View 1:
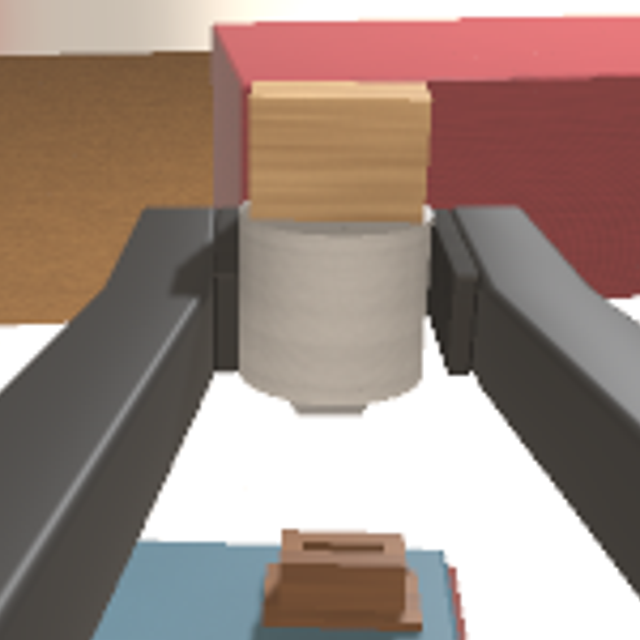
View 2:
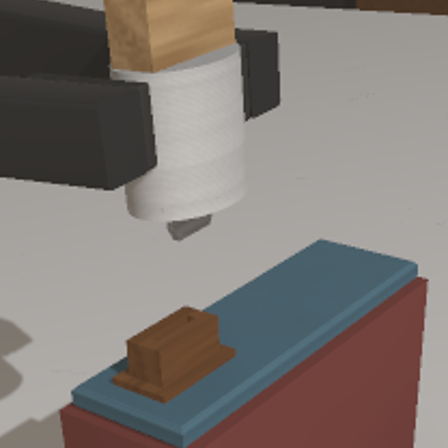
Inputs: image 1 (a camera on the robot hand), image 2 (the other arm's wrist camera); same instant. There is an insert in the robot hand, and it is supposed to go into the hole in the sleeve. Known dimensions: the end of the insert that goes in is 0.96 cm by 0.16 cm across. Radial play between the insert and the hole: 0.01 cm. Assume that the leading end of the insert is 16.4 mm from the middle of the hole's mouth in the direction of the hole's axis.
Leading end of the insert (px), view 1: (328, 413)
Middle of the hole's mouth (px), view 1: (342, 547)
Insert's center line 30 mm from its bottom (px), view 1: (337, 172)
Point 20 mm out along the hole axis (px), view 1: (346, 399)
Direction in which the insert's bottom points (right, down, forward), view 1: [0.00, 0.92, 0.40]
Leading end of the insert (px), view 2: (191, 231)
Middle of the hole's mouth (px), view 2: (172, 327)
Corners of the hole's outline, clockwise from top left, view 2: (149, 338), (187, 315), (196, 317), (157, 341)
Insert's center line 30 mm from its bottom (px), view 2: (172, 21)
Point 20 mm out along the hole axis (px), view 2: (164, 209)
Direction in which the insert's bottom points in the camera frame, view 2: [0.07, 0.83, 0.55]
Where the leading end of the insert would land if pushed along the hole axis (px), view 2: (197, 328)
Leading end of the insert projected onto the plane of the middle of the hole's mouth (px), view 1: (326, 531)
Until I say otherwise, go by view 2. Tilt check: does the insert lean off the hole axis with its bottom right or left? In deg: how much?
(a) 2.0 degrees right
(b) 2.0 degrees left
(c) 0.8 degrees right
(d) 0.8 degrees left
a
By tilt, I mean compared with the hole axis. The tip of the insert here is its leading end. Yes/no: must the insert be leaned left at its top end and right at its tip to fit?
no
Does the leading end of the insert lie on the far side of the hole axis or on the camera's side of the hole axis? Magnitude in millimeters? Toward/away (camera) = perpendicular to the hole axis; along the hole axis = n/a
Camera's side, 0.7 mm
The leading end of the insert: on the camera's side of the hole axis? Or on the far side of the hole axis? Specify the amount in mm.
Camera's side, 0.7 mm
